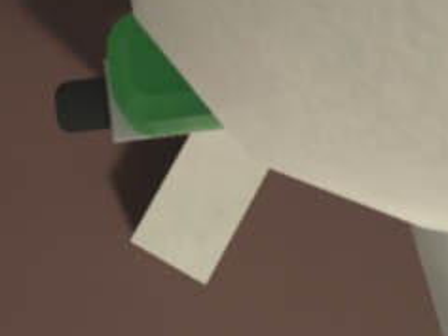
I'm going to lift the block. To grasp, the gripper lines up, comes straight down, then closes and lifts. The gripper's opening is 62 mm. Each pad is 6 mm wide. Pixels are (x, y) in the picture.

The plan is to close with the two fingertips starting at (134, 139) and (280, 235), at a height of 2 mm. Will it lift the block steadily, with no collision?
Yes.
